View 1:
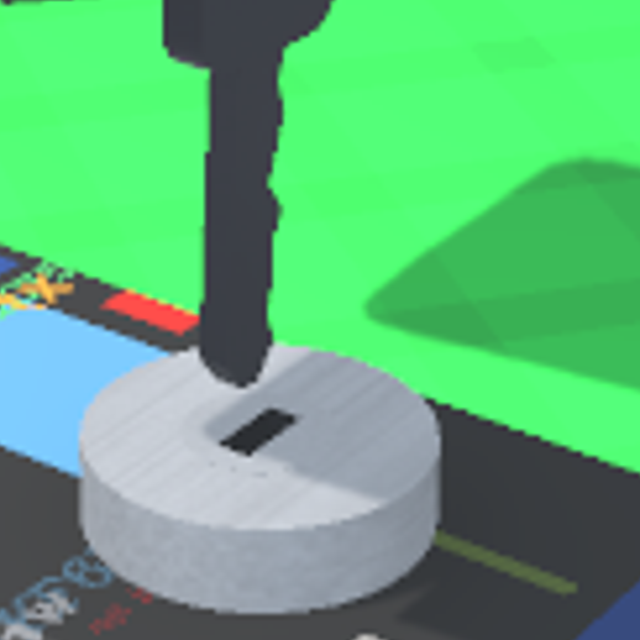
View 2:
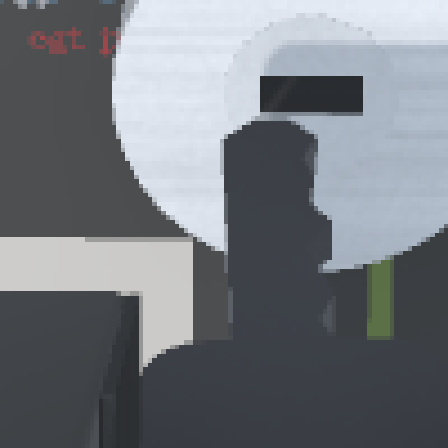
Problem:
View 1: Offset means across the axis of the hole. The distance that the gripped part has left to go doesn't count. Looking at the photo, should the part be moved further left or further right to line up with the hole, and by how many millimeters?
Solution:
Further right, 2 mm
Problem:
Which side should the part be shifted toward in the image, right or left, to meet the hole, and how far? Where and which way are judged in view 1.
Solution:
Right, 2 mm
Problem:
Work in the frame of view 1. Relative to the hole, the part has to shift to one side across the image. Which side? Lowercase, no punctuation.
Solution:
right
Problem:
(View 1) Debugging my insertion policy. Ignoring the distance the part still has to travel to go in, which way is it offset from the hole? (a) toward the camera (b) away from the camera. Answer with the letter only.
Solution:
a
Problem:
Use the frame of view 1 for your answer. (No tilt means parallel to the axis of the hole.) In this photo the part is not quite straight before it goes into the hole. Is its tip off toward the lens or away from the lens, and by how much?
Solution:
Toward the lens, 3°
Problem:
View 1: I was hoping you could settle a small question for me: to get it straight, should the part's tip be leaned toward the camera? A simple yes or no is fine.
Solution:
No
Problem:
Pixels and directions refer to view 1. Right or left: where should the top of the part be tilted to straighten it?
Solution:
left
